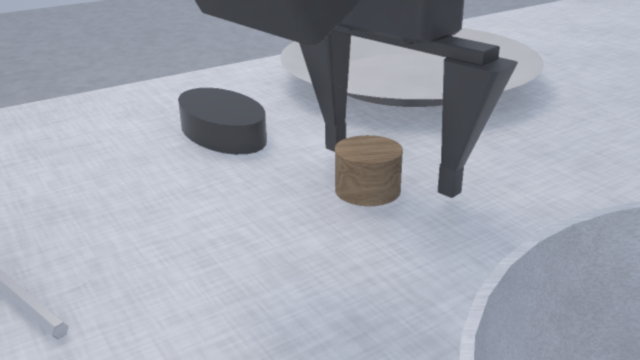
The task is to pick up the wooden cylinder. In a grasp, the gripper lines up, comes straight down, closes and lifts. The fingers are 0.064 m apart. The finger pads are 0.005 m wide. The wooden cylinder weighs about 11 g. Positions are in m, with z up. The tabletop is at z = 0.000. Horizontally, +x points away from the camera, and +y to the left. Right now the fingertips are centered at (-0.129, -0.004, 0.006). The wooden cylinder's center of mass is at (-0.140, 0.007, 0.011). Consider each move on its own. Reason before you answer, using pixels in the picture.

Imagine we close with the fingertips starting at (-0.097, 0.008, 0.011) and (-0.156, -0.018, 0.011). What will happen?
Open fingertips: (360, 135) and (422, 185)
Their height above the table: 0.011 m
Way in: clear.
The fingers overlap it by 0.012 m from their tips.
They only catch its edge, so the first finger pushes it aside.
Answer: A finger catches its edge, and pushes it aside.

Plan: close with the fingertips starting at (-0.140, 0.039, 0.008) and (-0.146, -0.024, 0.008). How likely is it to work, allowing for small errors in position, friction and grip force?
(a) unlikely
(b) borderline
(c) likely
Open fingertips: (301, 176) and (433, 180)
Their height above the table: 0.008 m
Way in: clear.
The fingers overlap it by 0.015 m from their tips.
Width at the pads: 0.031 m
Once gripped, the pads press on it head-on.
Weight: about 11 g
Center of mass: (368, 169), 0.003 m horizontally from the middle of where it's gripped
The pads can hold that.
Answer: c
